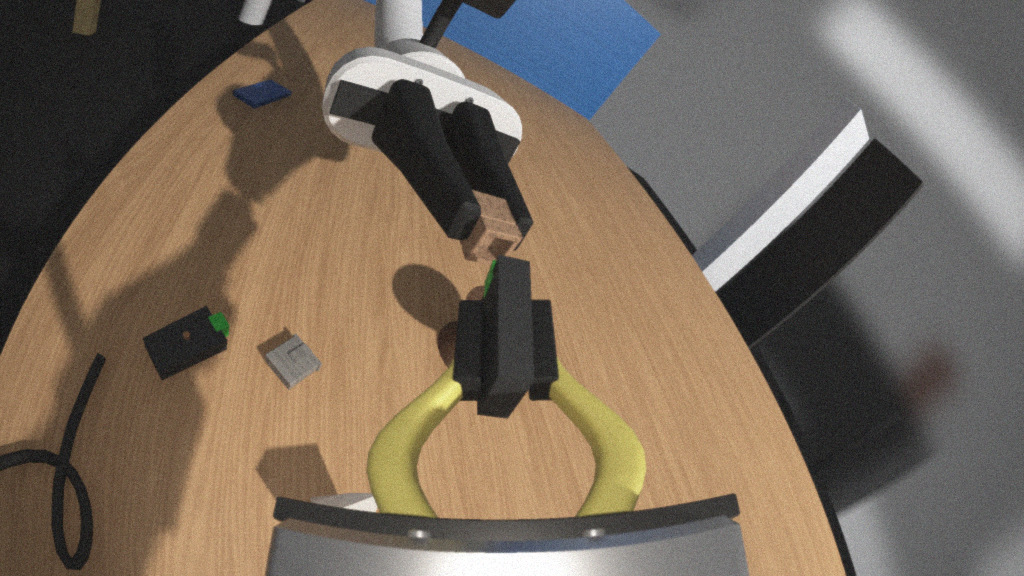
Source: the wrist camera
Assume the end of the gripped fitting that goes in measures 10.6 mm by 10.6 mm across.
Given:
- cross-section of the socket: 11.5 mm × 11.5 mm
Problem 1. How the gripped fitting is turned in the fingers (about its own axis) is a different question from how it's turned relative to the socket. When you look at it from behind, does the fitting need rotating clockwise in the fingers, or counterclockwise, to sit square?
counterclockwise
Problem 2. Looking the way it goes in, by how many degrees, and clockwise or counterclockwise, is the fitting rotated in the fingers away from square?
It's rotated 17.0° clockwise away from square.
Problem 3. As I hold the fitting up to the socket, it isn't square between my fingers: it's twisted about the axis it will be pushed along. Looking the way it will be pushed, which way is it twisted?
Clockwise
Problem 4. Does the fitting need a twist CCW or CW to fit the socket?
It needs a 14.0° twist CW.
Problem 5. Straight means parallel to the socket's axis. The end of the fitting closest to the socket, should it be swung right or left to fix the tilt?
It should be swung left.
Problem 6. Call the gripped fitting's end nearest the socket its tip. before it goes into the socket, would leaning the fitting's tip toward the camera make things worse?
no
